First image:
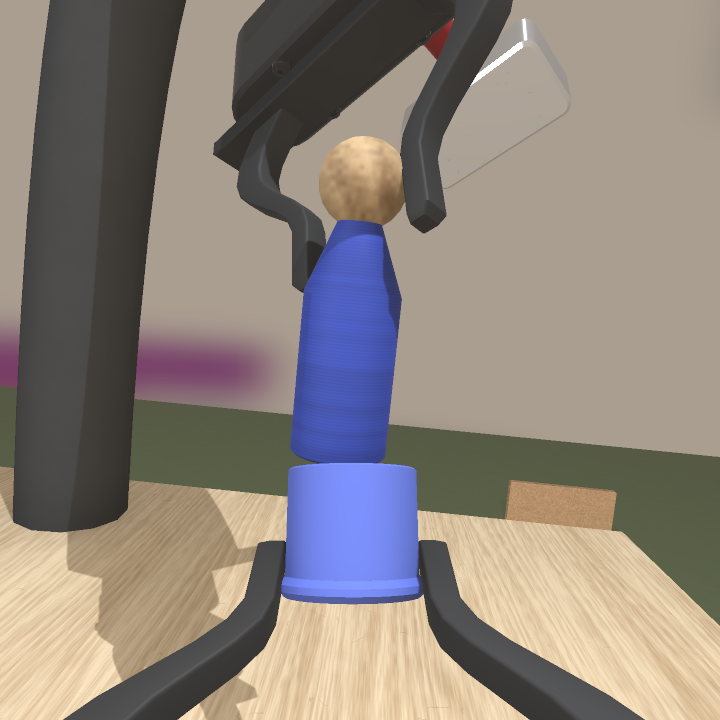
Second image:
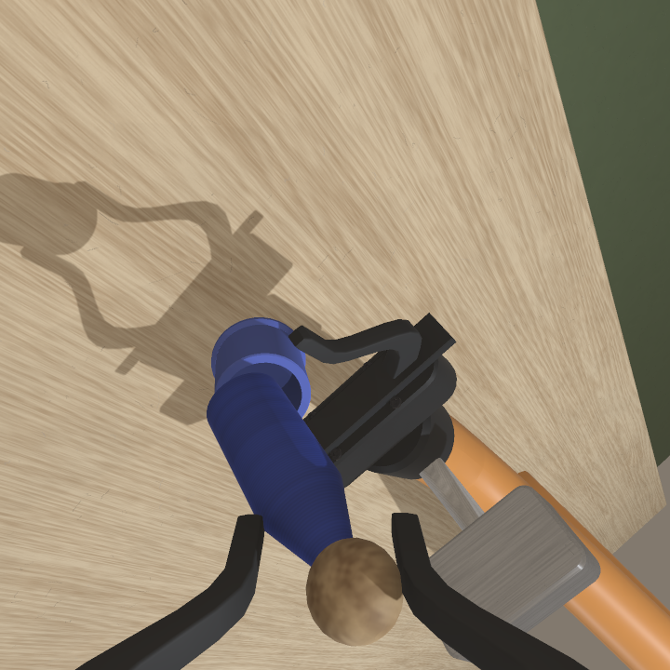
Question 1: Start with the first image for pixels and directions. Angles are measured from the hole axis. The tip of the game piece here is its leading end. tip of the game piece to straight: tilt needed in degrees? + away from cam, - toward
-23°
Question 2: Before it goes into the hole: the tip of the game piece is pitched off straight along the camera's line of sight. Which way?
Away from the lens
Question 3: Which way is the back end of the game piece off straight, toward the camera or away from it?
Toward the camera, by 23°.
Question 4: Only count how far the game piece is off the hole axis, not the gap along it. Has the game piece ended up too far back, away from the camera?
Yes
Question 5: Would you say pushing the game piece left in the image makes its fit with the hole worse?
Yes
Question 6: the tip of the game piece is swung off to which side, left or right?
left
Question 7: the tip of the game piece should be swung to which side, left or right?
right
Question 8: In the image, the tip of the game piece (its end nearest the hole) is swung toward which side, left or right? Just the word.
left
